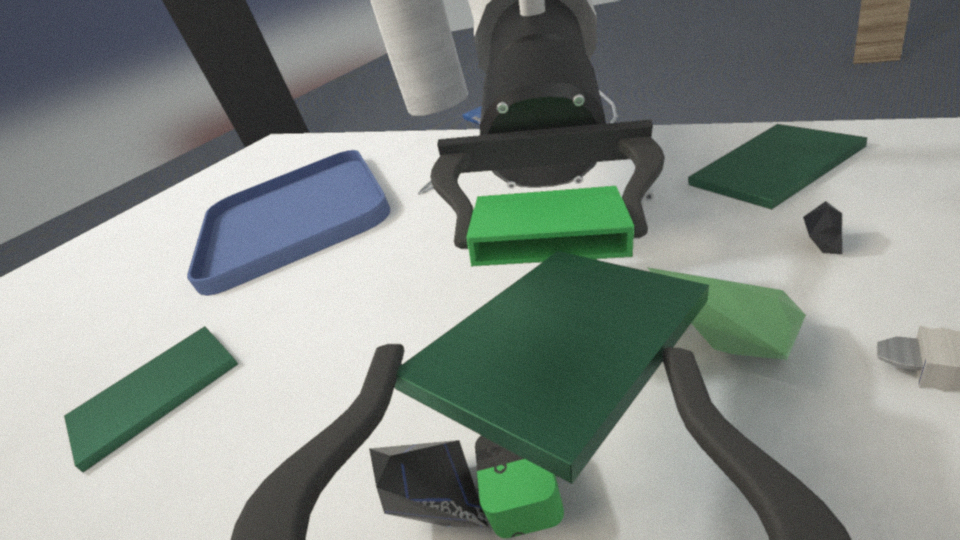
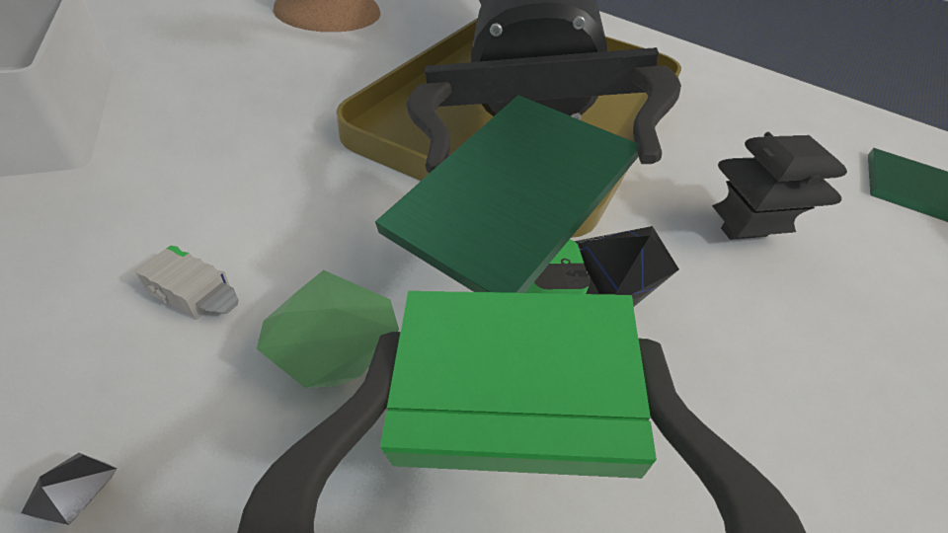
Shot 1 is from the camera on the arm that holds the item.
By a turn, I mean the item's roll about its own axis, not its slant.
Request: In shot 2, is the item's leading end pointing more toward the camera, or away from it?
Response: toward
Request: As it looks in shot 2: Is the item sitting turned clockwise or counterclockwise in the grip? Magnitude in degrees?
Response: 4.5 deg clockwise
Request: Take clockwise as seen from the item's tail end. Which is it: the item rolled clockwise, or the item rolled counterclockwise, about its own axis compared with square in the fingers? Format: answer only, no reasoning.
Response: counterclockwise
